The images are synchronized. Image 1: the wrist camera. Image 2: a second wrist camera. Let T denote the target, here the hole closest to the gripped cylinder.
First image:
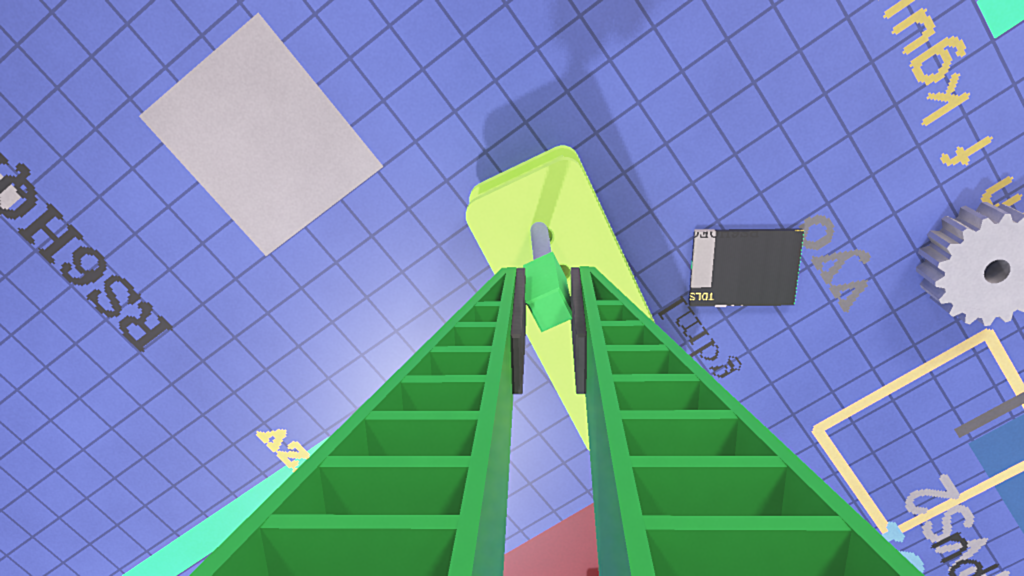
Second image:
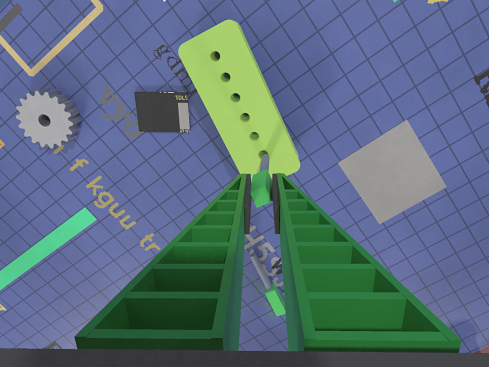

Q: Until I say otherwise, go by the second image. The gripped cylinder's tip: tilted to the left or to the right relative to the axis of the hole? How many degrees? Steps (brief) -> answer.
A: Tip at (265, 158)
50 mm back along its center line: (261, 195)
If it were straight, that would be at (264, 195)
The difference has a component of 3.0 px to the left
At about 2.33 px/mm, that's 3.0 / 2.33 = 1.3 mm
Its rear end leans asin(1.3 / 50) = 1° that way, so its tip points to the right
So: 1° right
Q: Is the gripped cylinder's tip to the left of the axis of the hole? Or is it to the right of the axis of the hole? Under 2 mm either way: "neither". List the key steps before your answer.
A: Tip at (265, 158), hole at (263, 154)
Gap along the axis ≈ 0.2 mm
Pushed straight in, it lands at (265, 158)
Its miss has a component of 2.3 px to the right
Scale that way ≈ 1.81 px/mm
Offset = 2.3 / 1.81 = 1.3 mm
So: neither
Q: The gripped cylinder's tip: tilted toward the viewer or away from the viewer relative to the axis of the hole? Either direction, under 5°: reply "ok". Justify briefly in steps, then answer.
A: Tip at (265, 158)
50 mm back along its center line: (261, 195)
If it were straight, that would be at (264, 195)
The difference has a component of 0.1 px away from the viewer
At about 2.13 px/mm, that's 0.1 / 2.13 = 0.0 mm
Its rear end leans asin(0.0 / 50) = 0° that way
So: ok
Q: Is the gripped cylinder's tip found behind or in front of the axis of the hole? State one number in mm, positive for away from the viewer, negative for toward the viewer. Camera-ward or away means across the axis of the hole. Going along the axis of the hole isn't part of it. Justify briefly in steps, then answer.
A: The second image: tip at (265, 158), hole at (263, 154)
The first image: tip at (538, 230), hole at (543, 236)
Let g be the gap along the axis, d the offset away from the second image's camera, and s the offset to the right in the second image
s ≈ 1.3 mm
In the second image it looks 1.8 mm out along the axis: 0.31 g + 0.95 d - 0.01 s = 1.8
In the first image it looks -1.8 mm out along the axis: 0.32 g - 0.94 d - 0.1 s = -1.8
Solving: g = 0.2 mm, d = 1.8 mm
So: 1.8
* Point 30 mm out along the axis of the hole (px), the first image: (546, 278)
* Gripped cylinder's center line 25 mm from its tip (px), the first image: (543, 263)
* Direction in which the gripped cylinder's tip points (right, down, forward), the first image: [-0.01, -0.38, 0.93]
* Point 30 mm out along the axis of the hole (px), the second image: (262, 174)
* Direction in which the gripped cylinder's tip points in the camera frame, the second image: [0.09, -0.38, 0.92]
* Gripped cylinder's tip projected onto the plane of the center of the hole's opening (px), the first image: (538, 230)
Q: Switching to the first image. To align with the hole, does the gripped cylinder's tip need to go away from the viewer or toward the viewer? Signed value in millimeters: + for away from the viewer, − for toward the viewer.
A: 2.0
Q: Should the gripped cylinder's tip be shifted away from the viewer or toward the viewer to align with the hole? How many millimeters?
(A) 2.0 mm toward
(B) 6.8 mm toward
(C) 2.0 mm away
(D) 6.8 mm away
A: C
